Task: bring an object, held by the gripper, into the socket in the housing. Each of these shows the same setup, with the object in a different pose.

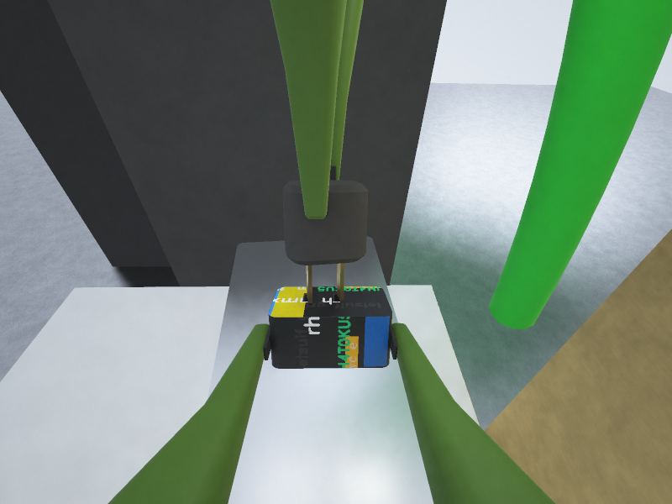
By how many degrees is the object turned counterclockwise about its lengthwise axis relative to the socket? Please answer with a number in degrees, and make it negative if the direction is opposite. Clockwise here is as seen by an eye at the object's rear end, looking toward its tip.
+11
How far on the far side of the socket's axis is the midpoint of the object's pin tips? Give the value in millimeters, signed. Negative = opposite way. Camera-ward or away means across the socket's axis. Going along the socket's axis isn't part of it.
-3.1
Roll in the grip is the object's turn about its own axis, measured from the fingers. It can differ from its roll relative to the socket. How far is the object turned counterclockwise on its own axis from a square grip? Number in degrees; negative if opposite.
+17
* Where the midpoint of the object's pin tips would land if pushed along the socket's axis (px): [325, 300]
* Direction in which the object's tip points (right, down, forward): [0.00, 0.95, 0.30]

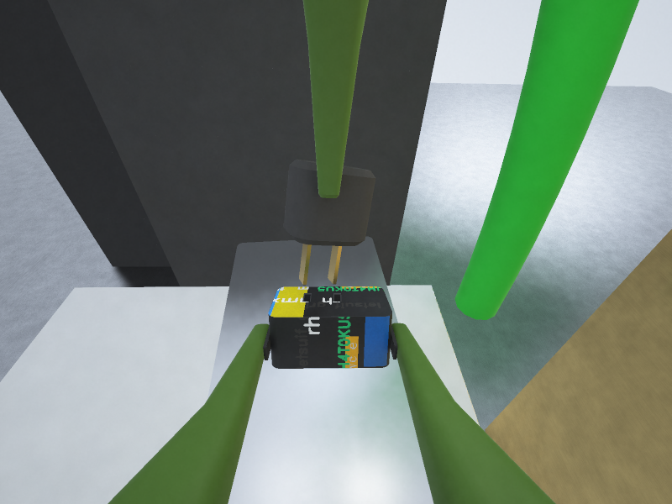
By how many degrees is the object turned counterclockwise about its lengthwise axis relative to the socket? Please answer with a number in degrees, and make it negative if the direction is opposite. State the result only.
+20
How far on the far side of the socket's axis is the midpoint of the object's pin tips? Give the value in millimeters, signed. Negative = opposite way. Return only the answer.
-0.5
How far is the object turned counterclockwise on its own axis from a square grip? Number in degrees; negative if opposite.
+20
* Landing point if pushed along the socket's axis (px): [317, 297]
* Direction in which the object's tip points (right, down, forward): [-0.14, 0.95, 0.29]

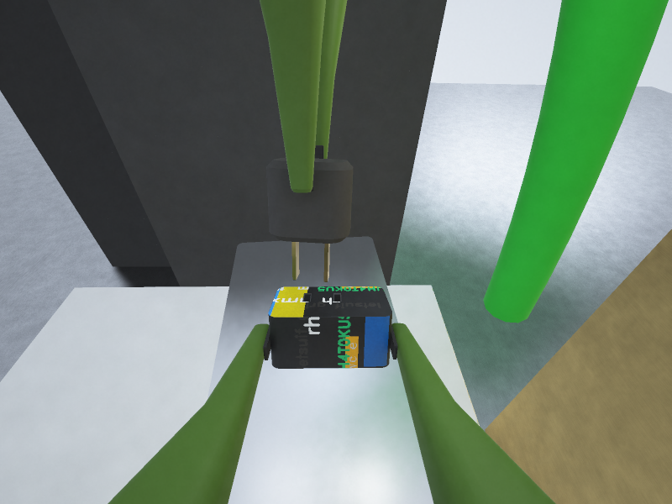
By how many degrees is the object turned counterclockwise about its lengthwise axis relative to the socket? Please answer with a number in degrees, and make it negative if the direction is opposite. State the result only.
-6
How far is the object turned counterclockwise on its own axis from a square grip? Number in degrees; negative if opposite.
0
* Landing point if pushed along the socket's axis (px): [311, 297]
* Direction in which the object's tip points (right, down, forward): [-0.03, 0.94, 0.34]

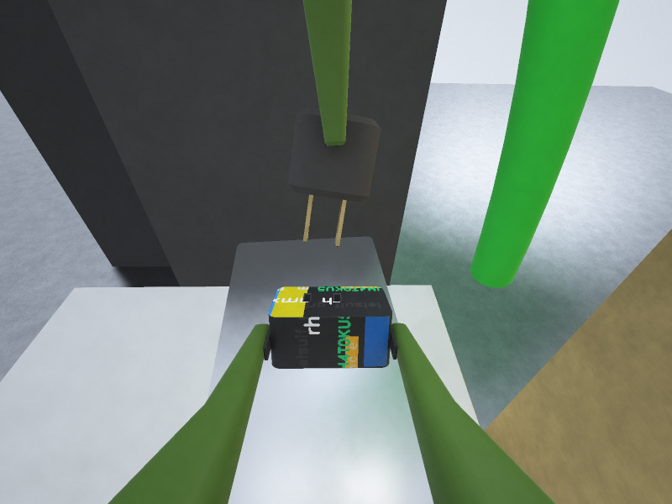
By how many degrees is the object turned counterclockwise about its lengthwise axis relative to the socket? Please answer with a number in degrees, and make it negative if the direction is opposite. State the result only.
+1
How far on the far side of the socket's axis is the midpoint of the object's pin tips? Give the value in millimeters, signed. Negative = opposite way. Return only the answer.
+0.2
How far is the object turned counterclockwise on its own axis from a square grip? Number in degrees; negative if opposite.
+1
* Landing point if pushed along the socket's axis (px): [321, 297]
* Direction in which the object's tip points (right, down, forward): [-0.15, 0.96, 0.23]

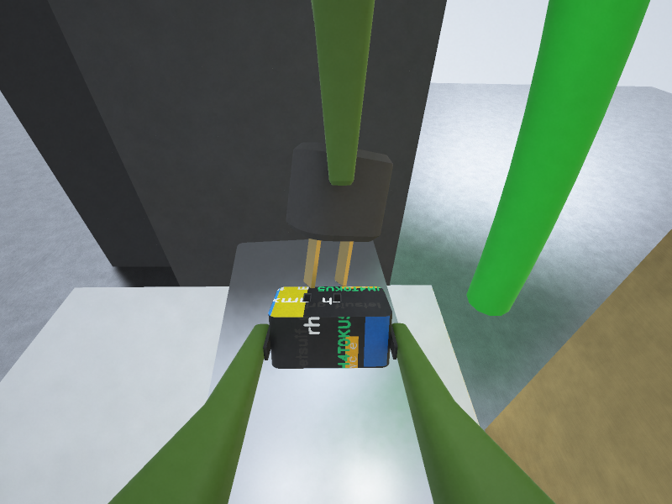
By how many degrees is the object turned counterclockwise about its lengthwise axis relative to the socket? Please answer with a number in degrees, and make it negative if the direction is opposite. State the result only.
+28
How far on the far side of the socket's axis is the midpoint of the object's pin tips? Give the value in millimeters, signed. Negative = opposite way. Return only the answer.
-15.7
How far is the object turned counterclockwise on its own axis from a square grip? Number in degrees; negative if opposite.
+28
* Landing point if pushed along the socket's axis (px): [325, 315]
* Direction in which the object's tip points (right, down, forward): [-0.14, 0.96, 0.25]

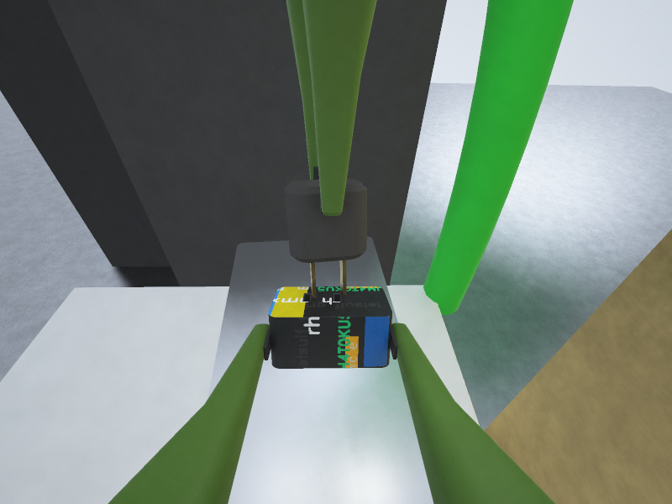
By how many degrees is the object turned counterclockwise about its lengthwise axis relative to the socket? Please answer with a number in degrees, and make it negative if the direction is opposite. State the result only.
+8
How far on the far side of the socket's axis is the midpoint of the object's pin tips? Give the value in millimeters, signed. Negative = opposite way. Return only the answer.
+2.0
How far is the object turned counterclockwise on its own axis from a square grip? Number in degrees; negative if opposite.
0
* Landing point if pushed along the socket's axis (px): [328, 295]
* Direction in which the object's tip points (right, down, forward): [0.03, 0.94, 0.33]

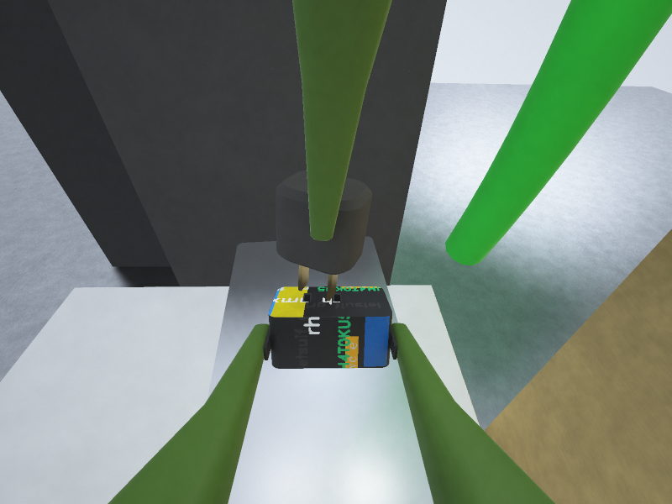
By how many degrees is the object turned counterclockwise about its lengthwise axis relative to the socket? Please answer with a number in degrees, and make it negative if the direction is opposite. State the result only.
-23
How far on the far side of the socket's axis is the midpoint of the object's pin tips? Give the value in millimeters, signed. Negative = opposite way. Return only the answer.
-0.9
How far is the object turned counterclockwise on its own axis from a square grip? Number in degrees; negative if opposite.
-23
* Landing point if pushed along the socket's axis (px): [316, 298]
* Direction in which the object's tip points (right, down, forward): [-0.10, 0.84, 0.54]
